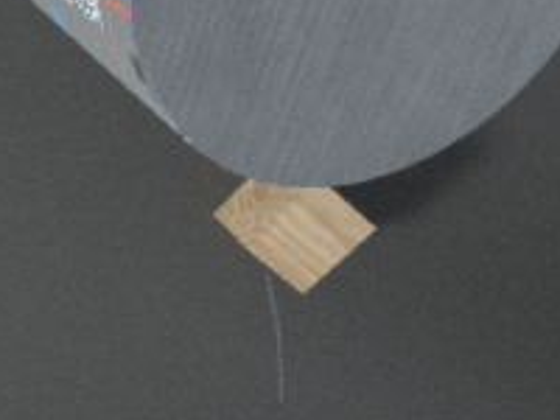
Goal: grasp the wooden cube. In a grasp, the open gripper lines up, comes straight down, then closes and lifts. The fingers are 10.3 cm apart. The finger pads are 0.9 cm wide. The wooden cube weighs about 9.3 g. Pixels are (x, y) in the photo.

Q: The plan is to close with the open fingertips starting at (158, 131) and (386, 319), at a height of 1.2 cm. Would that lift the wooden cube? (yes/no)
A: yes
